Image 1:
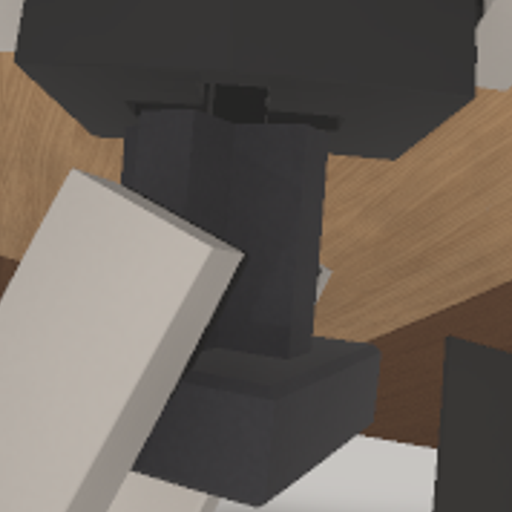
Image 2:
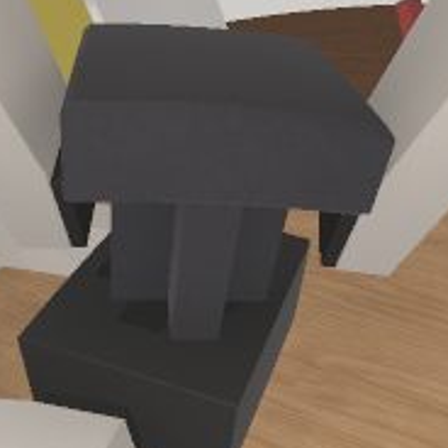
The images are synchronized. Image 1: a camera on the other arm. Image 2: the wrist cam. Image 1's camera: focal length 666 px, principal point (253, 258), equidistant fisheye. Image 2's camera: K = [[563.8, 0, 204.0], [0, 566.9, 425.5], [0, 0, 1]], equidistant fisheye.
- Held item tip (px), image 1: (223, 129)
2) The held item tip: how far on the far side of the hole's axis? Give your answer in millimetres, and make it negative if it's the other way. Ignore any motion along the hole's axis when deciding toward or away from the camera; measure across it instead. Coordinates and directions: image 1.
3.5
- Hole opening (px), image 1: (235, 115)
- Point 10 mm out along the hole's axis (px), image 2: (170, 227)
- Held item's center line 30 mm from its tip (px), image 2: (211, 102)
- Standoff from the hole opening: 0.9 mm
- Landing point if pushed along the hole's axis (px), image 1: (224, 121)
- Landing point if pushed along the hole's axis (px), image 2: (187, 290)
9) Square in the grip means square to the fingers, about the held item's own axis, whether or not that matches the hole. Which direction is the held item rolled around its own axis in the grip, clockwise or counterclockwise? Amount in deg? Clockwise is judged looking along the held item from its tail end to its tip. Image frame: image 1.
Counterclockwise, 10°
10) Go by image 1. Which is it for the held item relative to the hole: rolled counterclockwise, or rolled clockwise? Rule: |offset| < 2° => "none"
Counterclockwise
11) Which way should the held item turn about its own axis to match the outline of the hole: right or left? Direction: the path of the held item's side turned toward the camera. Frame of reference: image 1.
Right
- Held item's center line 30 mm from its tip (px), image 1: (203, 386)
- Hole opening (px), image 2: (170, 280)
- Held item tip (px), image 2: (187, 285)
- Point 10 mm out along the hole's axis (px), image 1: (227, 204)
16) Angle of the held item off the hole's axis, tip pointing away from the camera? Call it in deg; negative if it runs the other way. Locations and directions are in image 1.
-4
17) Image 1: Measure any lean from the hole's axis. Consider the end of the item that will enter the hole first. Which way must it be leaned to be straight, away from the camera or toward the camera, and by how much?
Away from the camera, 4°
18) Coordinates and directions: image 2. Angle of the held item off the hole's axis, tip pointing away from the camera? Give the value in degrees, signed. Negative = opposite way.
1
